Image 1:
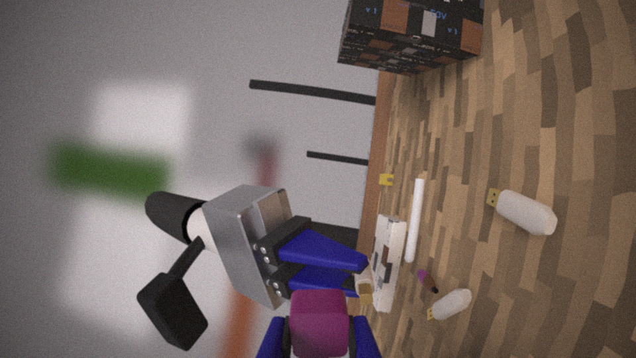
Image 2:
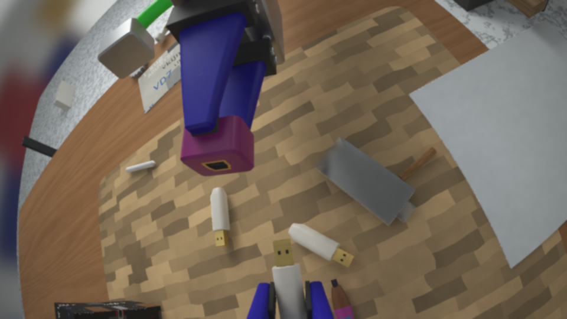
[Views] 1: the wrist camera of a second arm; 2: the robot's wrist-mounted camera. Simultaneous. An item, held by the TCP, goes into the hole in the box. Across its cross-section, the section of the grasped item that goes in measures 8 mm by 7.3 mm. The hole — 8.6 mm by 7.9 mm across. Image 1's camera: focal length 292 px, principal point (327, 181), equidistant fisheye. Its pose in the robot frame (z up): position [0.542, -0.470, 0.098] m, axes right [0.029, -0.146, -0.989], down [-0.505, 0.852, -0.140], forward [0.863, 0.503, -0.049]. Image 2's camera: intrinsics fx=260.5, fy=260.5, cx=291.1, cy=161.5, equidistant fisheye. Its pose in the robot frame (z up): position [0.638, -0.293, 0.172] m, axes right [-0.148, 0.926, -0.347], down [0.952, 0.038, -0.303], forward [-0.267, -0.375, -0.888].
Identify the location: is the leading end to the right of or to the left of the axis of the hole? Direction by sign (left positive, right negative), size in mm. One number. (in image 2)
-27.4
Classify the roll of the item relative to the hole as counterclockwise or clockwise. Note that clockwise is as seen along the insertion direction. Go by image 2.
clockwise
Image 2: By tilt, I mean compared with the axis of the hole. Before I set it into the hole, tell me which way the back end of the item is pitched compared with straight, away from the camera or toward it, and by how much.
Away from the camera by 3°
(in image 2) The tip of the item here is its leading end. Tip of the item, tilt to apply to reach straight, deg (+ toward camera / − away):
-3°
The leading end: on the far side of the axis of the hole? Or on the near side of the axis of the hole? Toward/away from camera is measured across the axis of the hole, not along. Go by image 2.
far side
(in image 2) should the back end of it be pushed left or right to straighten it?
left
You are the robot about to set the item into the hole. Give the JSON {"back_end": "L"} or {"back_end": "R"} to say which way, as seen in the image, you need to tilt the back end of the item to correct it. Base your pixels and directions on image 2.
{"back_end": "L"}
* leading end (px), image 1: (366, 299)
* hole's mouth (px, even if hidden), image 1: (318, 311)
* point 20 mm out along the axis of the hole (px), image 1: (318, 284)
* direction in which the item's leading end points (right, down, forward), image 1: [-0.05, 0.22, -0.97]
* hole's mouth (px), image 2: (217, 165)
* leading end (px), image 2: (281, 239)
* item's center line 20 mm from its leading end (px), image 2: (288, 282)
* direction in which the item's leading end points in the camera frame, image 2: [-0.15, -0.94, 0.31]
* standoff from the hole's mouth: 29.2 mm
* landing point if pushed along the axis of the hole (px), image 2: (278, 179)
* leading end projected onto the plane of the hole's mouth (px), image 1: (375, 337)
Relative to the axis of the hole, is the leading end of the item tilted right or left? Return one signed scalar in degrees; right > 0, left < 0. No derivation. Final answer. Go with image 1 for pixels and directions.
-4
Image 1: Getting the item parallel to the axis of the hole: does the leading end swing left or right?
right
